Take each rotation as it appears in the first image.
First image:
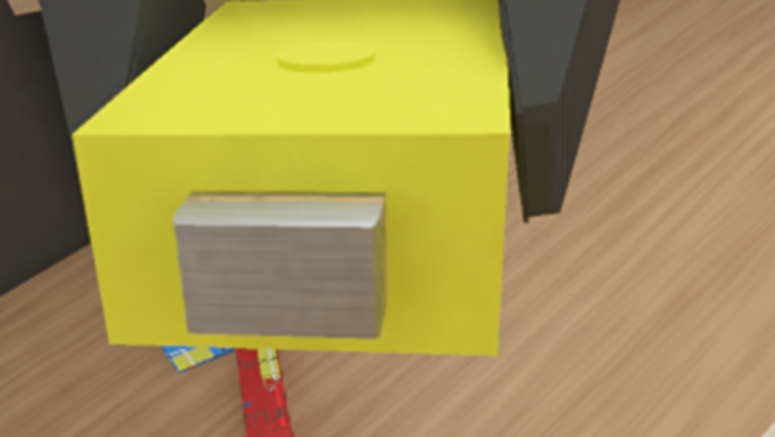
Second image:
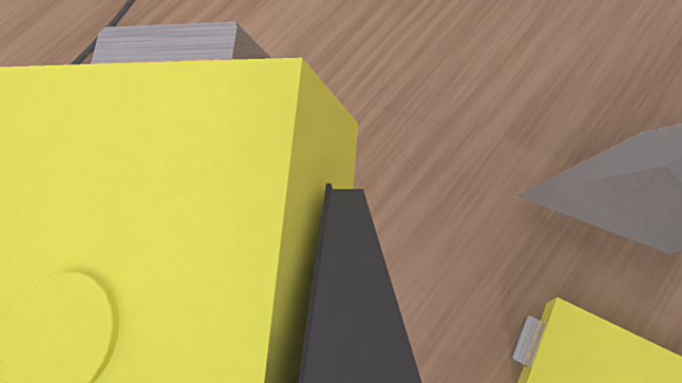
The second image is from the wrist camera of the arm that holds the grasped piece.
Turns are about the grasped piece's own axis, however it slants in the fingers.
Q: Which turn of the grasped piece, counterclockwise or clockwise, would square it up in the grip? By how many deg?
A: counterclockwise, 8°
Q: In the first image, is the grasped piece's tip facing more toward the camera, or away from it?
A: toward
